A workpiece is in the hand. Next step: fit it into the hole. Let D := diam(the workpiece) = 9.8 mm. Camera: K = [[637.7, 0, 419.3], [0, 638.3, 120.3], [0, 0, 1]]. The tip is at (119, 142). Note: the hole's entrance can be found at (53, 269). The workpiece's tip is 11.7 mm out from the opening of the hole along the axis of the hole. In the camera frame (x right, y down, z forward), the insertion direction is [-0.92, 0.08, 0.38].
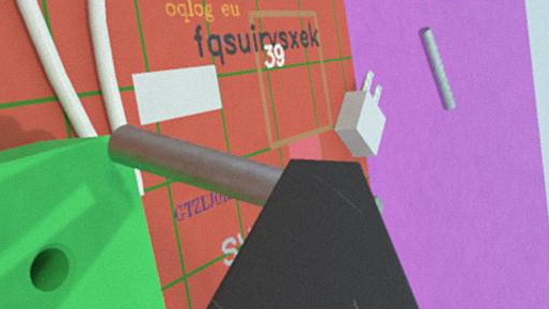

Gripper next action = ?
Tilt the workpiece's rear end 17° up in the image and 12° towards the camera, pivoting on its tip. Move the workpiece 29.6 mm down in the image and 7.8 mm towards the camera. Then guide it straight in.
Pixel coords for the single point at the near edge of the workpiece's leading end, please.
(107, 142)
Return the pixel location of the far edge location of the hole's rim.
(72, 267)
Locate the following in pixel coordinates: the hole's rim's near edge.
(33, 272)
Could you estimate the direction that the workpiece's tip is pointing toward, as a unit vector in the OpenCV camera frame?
[-0.95, -0.24, 0.21]
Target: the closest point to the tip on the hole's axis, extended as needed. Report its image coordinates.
(89, 270)
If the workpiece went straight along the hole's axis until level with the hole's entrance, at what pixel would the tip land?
(85, 145)
